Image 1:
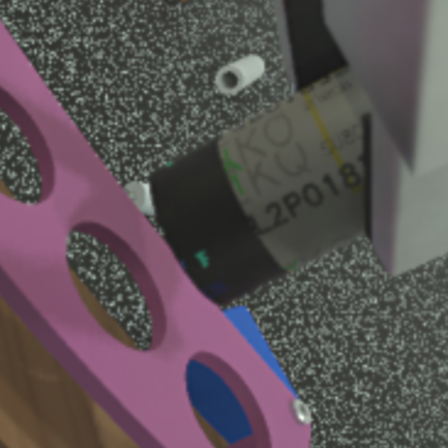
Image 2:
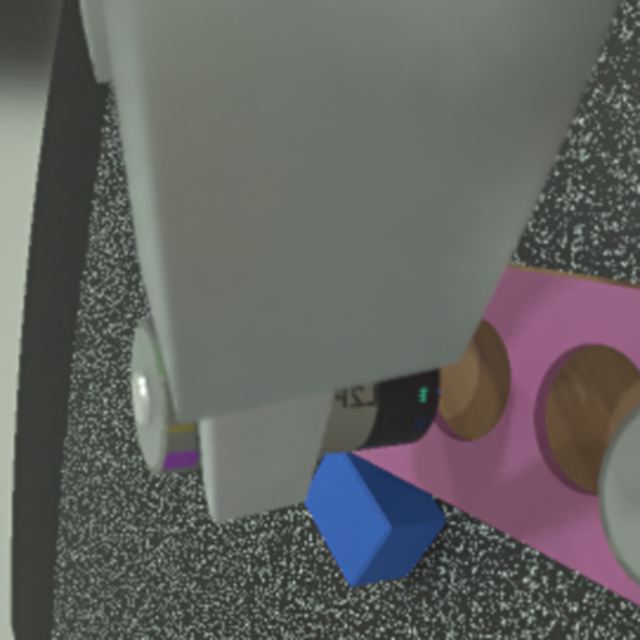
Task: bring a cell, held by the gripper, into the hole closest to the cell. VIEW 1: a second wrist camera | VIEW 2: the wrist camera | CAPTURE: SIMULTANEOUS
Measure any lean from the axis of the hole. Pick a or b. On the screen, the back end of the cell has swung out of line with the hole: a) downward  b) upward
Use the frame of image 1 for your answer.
a

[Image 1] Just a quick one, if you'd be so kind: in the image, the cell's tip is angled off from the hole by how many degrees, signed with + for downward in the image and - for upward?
-5°

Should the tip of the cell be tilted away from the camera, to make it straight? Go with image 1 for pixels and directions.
Yes

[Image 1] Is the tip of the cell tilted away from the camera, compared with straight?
No

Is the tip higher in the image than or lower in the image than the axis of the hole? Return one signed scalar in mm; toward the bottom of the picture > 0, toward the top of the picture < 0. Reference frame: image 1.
0.1
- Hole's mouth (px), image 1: (118, 284)
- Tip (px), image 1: (188, 238)
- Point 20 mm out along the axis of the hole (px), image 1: (203, 228)
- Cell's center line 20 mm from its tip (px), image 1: (291, 184)
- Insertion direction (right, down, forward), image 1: [-0.84, 0.52, 0.14]
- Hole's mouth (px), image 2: (463, 377)
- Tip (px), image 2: (402, 376)
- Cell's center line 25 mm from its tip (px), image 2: (284, 385)
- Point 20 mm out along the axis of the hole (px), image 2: (389, 376)
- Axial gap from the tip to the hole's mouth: 16.7 mm
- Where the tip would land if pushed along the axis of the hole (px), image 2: (463, 377)
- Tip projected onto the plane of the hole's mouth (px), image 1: (118, 285)
